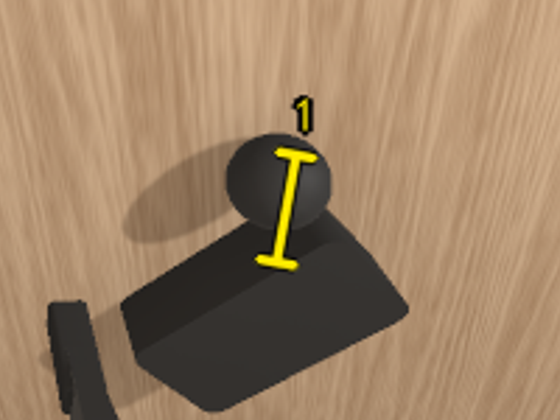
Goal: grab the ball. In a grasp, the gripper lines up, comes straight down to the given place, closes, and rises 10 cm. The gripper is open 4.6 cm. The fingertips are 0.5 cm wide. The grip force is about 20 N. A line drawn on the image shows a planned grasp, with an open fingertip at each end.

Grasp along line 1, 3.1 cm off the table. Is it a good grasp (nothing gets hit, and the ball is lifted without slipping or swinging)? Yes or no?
No
